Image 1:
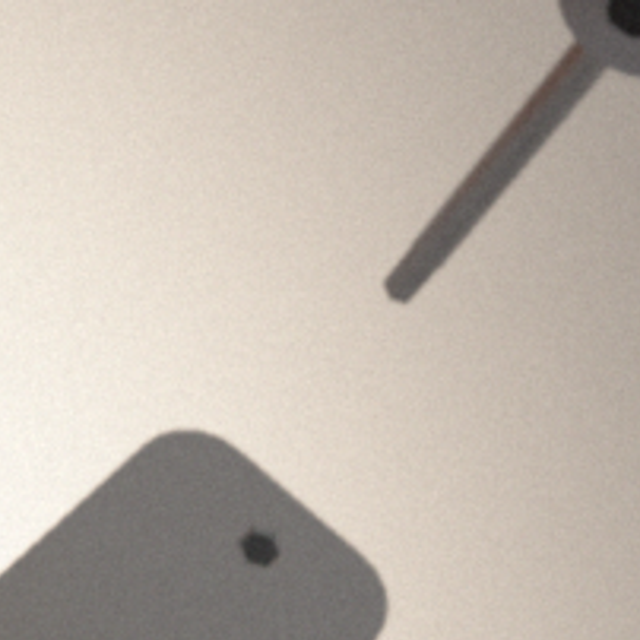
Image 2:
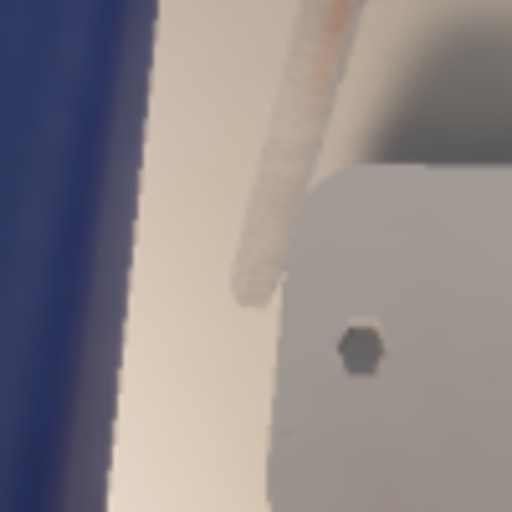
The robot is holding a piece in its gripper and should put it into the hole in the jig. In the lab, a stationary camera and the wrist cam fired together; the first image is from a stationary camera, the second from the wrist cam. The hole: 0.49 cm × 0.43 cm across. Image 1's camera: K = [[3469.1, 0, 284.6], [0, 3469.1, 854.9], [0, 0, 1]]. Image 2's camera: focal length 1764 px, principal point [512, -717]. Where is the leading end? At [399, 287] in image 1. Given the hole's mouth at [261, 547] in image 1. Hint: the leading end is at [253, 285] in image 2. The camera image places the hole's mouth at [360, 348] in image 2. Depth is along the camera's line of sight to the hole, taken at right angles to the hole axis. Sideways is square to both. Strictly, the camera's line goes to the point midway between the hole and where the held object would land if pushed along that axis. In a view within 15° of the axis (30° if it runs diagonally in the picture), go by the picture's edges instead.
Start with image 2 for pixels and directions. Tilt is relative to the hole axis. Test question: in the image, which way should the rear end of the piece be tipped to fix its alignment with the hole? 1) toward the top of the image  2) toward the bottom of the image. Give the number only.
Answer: 2

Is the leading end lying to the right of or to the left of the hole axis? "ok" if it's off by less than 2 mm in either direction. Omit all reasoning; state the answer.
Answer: left

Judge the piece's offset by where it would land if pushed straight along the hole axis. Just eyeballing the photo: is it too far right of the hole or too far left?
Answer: It's too far left.

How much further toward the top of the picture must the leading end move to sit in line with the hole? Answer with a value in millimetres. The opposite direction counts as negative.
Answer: 1.0

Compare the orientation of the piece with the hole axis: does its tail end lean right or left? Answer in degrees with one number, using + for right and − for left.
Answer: 10

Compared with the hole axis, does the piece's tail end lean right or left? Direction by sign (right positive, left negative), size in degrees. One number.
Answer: 10
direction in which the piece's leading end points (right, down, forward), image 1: [-0.27, 0.21, 0.94]
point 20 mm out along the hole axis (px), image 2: [349, 319]
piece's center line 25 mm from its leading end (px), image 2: [285, 170]
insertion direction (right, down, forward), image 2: [-0.01, 0.61, 0.79]
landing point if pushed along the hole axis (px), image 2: [299, 359]
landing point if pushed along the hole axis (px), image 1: [286, 511]

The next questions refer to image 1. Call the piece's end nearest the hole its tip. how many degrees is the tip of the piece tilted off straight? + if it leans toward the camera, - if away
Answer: -12°

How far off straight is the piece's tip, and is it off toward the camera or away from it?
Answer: 12°, away from the camera
